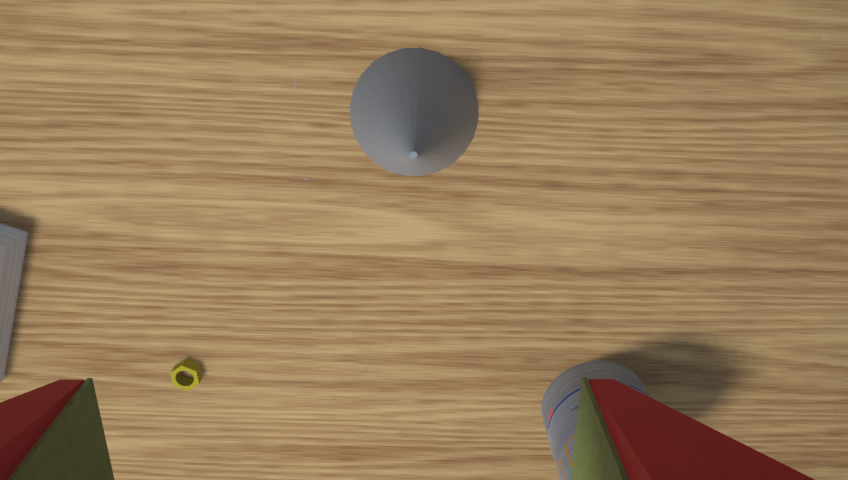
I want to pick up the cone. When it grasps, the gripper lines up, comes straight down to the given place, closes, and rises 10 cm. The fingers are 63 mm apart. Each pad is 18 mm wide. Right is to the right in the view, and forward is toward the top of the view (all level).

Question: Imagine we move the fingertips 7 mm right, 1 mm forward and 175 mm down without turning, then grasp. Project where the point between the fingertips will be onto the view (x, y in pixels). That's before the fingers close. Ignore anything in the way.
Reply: (409, 126)

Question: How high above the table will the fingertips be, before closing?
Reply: 37 mm

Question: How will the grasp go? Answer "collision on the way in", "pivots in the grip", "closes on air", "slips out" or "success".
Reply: success
